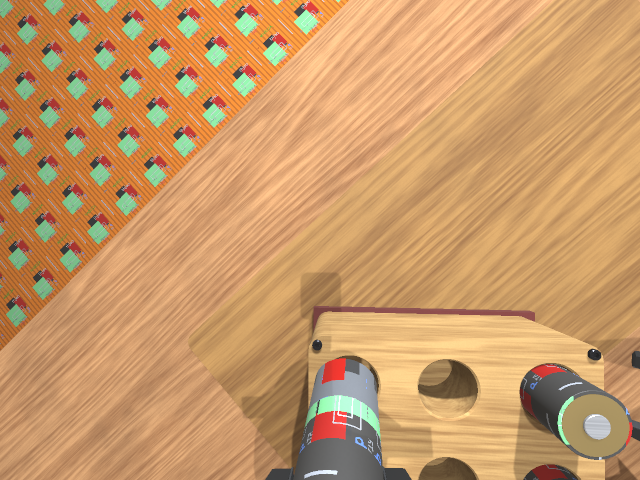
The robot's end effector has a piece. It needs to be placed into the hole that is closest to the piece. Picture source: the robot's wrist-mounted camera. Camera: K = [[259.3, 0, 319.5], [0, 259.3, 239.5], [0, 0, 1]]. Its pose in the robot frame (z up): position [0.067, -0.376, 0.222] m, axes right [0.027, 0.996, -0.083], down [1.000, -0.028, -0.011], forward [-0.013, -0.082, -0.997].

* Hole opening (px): (350, 385)
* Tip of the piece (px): (345, 384)
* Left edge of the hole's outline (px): (322, 385)
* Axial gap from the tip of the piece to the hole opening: 18.7 mm
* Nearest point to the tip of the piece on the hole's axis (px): (351, 404)
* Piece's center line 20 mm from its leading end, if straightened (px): (346, 407)
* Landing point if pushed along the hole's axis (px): (344, 367)

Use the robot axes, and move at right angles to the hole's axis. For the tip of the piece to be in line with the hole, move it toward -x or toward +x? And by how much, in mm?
+x, 10.7 mm

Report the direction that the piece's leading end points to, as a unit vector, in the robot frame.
[-0.26, 0.08, -0.96]

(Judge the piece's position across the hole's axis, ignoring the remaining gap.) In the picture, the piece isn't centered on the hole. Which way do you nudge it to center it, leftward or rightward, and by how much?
Rightward, 2.8 mm

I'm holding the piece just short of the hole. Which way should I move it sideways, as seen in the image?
Right.

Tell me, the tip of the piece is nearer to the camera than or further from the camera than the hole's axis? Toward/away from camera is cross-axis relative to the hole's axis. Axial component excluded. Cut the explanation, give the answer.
Nearer

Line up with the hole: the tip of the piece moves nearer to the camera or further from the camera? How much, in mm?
Further, 10.8 mm

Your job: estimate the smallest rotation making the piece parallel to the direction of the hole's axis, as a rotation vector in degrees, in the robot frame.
[-4, -15, 0]

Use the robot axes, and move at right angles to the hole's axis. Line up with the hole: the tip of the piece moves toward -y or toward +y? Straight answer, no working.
+y

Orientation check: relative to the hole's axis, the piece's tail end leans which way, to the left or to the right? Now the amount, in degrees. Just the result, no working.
Left, 5°

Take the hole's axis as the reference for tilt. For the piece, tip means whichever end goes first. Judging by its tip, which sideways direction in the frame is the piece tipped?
Right

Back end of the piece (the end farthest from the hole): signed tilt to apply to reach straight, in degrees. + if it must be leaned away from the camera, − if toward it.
-15°

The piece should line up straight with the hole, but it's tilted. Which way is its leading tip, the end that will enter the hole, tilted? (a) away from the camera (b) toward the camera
b
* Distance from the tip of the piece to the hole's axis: 11.2 mm
